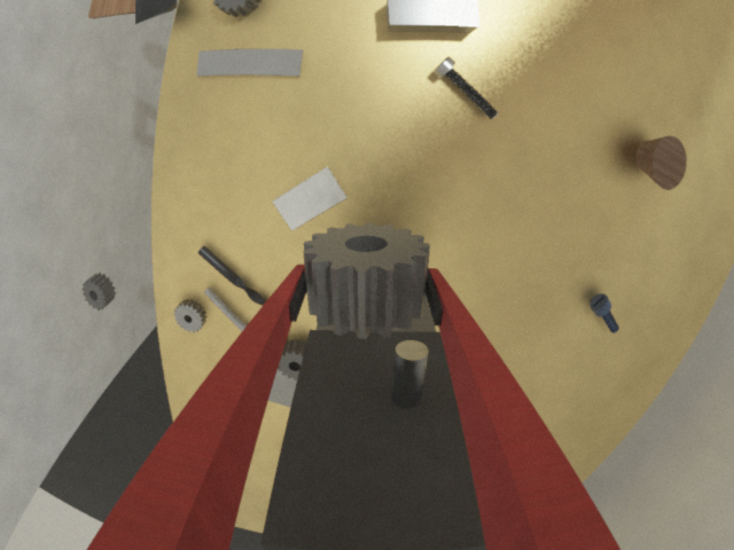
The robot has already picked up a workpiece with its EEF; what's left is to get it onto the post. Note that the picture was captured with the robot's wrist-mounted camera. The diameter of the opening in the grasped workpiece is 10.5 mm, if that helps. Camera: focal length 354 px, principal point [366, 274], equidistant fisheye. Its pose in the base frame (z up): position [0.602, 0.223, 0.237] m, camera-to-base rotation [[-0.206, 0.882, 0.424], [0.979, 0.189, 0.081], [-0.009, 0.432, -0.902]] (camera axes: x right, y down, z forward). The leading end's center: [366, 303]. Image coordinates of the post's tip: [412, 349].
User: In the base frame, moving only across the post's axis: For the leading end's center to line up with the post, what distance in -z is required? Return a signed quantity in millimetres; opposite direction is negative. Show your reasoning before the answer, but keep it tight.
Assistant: Move right ≈ 13.8 mm, along [-0.19, 0.98, 0.08]
Move away from the camera ≈ 6.2 mm, along [-0.02, 0.08, -1.00]
z: 13.8 × 0.08 + 6.2 × -1.0 = -5.1 mm
=> 5.1
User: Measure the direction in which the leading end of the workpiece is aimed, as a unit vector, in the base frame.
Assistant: [0.98, 0.21, -0.03]
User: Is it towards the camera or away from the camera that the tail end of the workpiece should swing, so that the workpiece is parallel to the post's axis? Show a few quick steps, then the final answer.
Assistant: If it were straight, the workpiece would be seen about 60° from end-on
It's seen about 58° from end-on
Its tail end leans 60 - 58 = 2° towards the camera, so its leading end points away from the camera
=> away
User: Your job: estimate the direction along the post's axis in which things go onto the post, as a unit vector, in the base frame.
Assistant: [0.98, 0.19, 0.00]
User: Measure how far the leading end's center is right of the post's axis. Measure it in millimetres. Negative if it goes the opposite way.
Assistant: -13.8
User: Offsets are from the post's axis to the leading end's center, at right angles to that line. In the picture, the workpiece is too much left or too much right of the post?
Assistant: Too much left
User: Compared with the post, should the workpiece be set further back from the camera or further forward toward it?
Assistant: Further back
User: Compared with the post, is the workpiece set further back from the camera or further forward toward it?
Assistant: Further forward
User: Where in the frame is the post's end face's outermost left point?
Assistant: [395, 348]
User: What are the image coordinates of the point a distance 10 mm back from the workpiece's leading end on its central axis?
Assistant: [366, 269]
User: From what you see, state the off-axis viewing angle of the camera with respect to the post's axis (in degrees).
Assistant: 53
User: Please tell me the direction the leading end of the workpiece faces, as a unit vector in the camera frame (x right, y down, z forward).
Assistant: [0.00, 0.89, 0.46]
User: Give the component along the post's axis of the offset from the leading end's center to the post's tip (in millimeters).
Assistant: 19.3
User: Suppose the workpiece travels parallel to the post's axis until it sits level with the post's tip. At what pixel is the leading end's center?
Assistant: [365, 359]
